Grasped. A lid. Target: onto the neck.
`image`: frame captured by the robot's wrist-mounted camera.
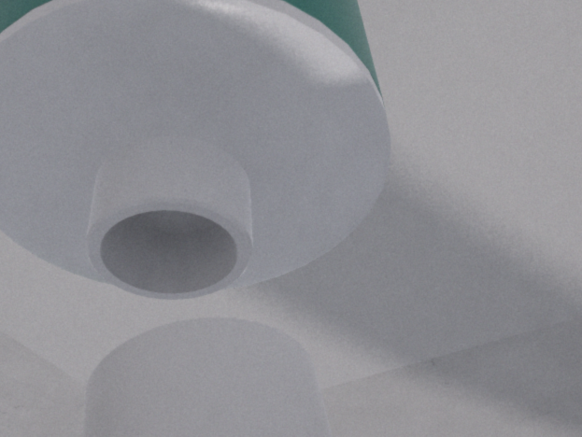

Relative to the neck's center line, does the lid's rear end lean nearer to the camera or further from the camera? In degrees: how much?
8° nearer

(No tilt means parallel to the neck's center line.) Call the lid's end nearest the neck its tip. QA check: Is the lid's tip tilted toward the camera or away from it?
The tip is tilted 8° away from the camera.

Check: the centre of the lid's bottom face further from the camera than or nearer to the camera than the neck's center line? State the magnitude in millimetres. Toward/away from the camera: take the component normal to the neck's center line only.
0.3 mm nearer

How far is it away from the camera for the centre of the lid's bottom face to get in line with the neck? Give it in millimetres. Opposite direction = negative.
0.3

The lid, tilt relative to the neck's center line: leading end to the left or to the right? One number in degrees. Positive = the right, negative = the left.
-6

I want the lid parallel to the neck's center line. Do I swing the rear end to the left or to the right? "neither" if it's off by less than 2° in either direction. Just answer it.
Left
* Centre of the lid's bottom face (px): x=201, y=391
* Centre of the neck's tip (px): x=169, y=254
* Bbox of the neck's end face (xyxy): [88, 202, 249, 299]
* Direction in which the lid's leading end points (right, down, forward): [-0.11, -0.56, 0.82]
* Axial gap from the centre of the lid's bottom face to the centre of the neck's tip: 19.9 mm
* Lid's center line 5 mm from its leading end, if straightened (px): x=201, y=434
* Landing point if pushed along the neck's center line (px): x=203, y=254
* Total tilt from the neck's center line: 10°
